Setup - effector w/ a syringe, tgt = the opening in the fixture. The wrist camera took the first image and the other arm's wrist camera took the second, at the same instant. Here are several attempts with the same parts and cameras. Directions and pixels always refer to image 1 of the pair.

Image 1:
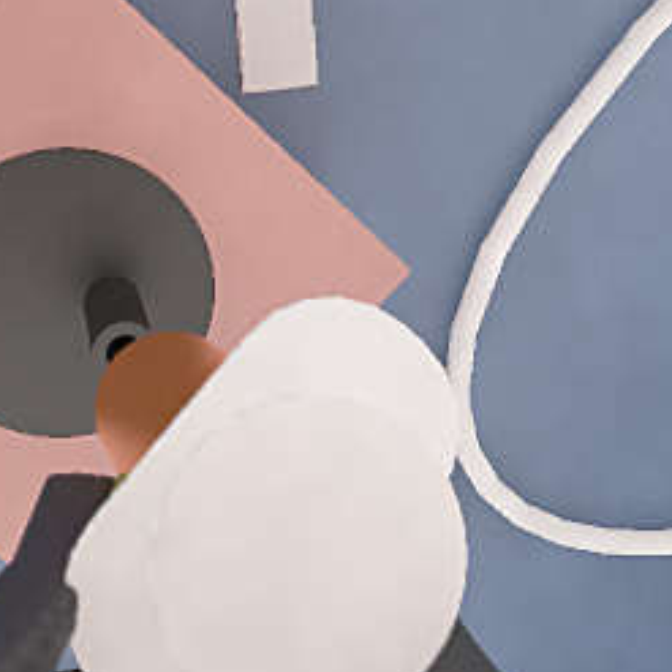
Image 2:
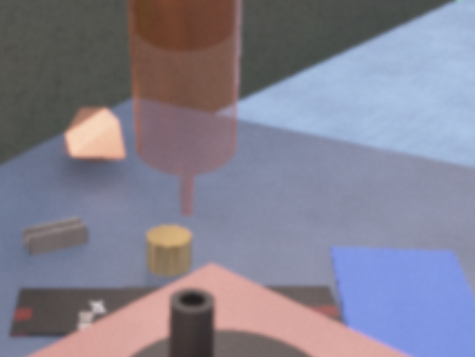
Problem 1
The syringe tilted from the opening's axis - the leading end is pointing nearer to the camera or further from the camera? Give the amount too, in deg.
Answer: Further, 14°

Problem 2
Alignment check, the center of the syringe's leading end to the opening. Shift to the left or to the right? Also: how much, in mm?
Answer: Left, 2.8 mm

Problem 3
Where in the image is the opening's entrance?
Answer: (124, 353)

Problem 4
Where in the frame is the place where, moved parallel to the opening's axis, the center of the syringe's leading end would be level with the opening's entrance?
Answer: (134, 329)

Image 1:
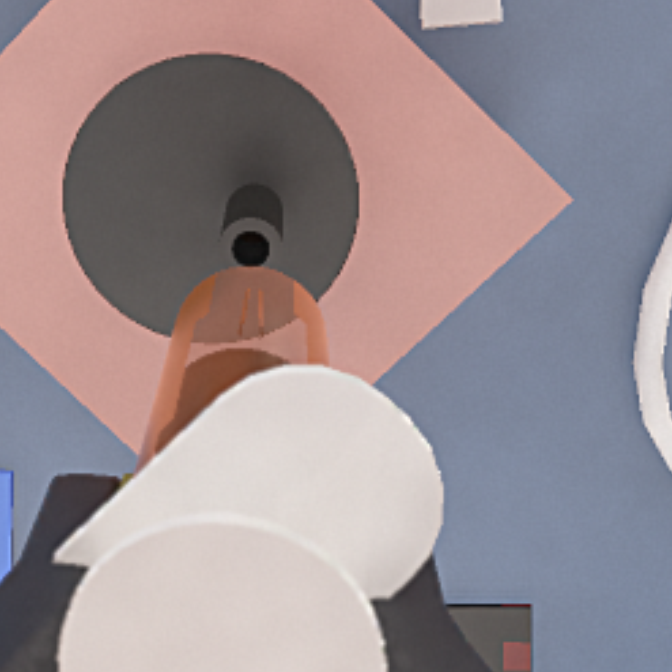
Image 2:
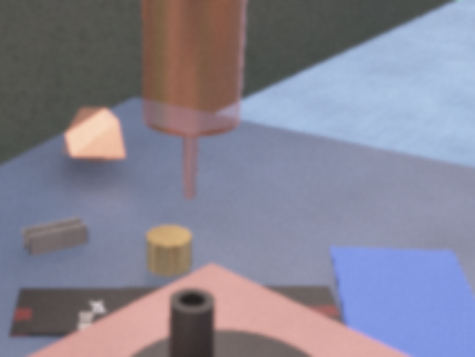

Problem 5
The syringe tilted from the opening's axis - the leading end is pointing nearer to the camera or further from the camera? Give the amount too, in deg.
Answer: 0°

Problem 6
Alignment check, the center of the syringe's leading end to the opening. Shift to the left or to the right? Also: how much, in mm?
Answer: Left, 1.2 mm

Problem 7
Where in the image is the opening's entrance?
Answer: (250, 249)

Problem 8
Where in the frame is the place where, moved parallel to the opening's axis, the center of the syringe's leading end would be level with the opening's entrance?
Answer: (257, 246)
